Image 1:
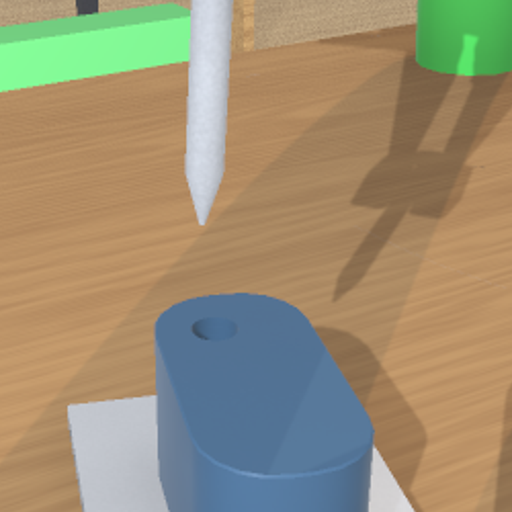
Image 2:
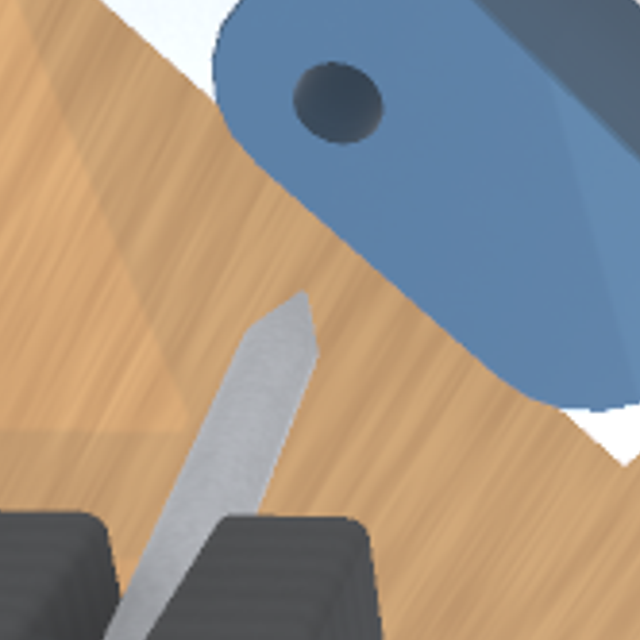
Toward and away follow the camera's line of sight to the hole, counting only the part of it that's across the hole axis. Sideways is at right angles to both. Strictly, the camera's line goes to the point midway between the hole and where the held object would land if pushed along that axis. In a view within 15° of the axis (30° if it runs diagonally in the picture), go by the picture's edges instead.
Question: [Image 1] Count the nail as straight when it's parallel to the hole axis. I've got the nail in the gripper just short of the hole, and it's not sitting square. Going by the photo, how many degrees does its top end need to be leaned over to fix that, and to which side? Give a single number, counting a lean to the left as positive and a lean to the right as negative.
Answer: 3°
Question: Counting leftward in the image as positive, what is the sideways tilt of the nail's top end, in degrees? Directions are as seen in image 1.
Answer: -3°
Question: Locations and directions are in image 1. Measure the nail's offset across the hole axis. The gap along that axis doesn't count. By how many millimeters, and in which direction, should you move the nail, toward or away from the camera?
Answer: 8 mm away from the camera
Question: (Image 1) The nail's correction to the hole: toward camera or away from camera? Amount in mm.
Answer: Away from camera, 8 mm.
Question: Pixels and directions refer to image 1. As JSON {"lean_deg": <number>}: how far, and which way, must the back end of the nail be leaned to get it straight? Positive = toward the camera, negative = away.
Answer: {"lean_deg": -2}
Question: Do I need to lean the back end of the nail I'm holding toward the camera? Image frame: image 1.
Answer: No.
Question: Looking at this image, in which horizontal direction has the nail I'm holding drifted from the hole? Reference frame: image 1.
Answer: To the left.
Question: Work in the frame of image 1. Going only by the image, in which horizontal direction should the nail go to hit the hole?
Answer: Rightward
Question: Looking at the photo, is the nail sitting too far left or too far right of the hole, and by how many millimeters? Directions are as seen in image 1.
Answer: Too far left, 2 mm
